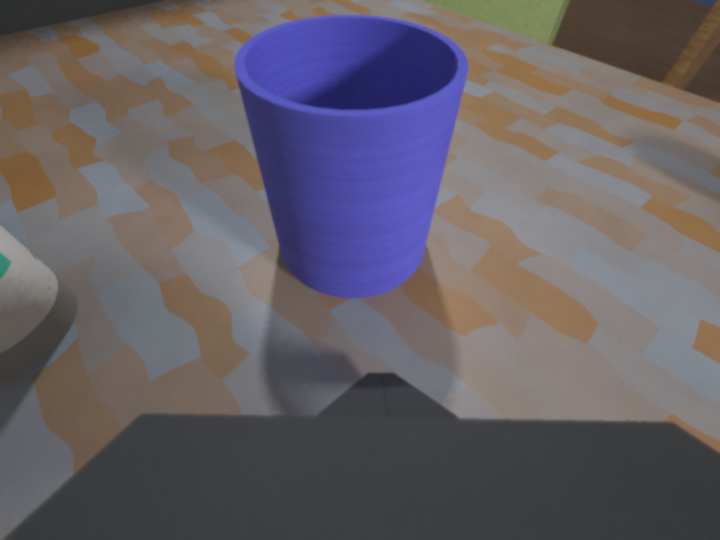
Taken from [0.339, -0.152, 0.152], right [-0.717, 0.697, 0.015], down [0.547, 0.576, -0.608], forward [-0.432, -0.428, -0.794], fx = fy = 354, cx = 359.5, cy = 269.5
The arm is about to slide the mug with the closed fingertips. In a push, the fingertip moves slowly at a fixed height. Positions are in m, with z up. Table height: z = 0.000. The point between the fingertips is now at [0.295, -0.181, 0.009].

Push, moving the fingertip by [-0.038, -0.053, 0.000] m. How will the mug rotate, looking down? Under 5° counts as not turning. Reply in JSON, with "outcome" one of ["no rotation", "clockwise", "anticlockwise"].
{"outcome": "no rotation"}
